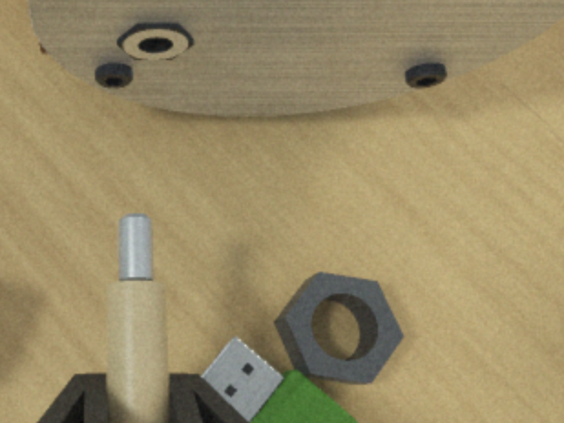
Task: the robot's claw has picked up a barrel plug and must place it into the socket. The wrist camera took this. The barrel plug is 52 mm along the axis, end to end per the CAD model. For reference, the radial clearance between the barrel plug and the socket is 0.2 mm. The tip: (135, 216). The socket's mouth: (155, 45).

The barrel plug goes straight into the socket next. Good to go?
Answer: Not yet. Shift the barrel plug 0.0038 m right and 0.0029 m to the near side. Then slide it straight in.
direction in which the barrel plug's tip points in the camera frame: [0.00, -0.96, 0.28]
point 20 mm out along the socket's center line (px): (158, 159)
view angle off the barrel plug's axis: 76 degrees
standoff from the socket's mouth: 0.0284 m
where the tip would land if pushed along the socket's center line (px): (132, 53)
